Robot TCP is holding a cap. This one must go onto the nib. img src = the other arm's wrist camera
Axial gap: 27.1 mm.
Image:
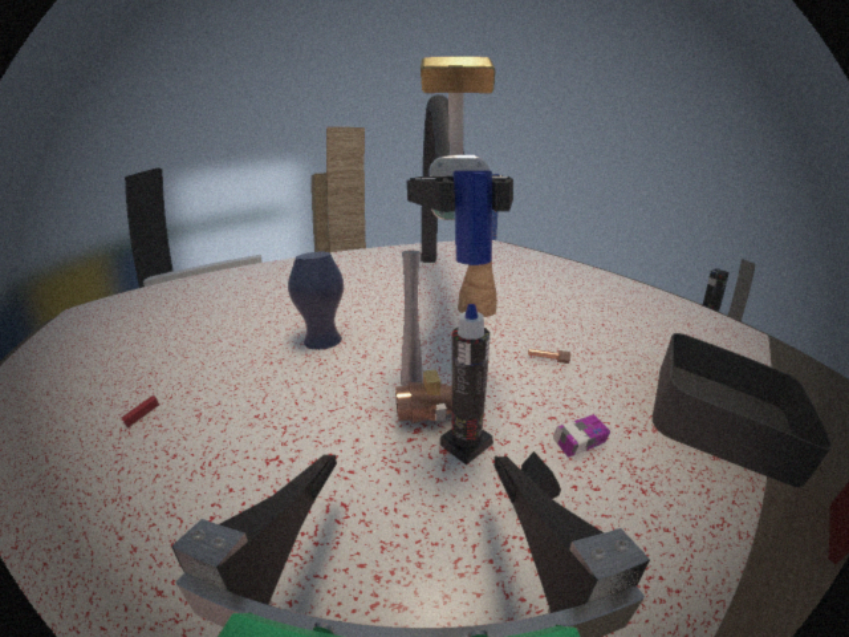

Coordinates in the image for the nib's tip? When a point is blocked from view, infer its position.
[471, 305]
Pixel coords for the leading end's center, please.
[473, 260]
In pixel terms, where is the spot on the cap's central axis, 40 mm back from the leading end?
[472, 184]
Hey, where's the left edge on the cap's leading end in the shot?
[455, 260]
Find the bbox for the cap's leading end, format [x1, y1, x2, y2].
[455, 255, 491, 265]
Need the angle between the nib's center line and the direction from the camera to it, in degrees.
66.0°
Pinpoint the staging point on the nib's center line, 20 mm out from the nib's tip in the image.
[472, 271]
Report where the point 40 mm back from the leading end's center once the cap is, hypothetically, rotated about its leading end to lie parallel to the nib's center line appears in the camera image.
[472, 184]
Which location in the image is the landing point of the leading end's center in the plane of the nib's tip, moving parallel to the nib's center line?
[473, 306]
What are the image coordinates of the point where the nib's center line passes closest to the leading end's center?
[472, 259]
